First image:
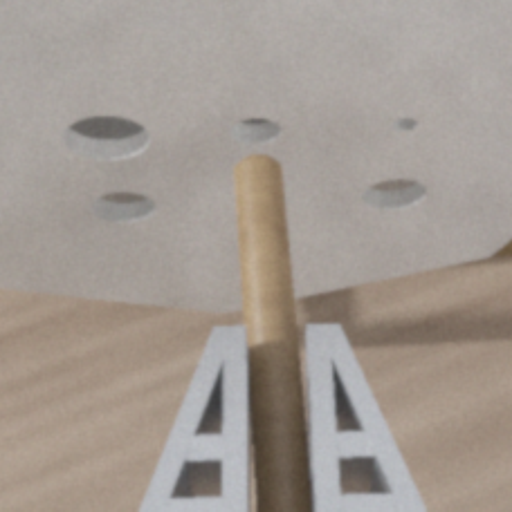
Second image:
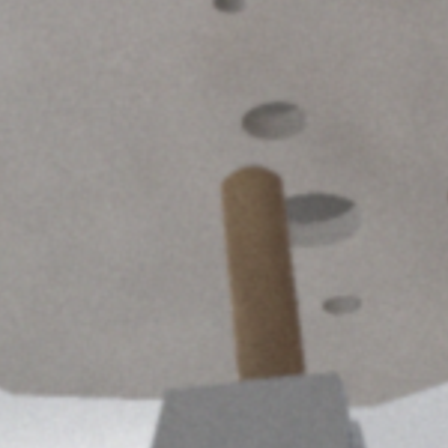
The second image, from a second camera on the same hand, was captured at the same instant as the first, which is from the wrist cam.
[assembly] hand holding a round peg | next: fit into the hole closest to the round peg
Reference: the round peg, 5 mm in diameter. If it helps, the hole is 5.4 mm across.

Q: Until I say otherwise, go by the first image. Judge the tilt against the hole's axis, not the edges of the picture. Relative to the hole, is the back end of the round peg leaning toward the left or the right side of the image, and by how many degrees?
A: Toward the right side, 2 degrees
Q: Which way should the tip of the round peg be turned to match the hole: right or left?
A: Right
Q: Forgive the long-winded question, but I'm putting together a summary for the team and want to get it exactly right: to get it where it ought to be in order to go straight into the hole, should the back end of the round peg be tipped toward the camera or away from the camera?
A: Toward
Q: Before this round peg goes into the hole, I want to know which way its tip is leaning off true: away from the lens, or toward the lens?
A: Toward the lens
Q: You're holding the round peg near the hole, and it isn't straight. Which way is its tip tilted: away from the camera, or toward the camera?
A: toward
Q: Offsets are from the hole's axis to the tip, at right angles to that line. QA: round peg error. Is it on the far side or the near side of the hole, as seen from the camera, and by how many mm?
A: Near side, 2.2 mm
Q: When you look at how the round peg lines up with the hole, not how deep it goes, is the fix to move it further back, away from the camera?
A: Yes
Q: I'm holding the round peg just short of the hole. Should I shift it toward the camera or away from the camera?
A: I should shift it away from the camera.
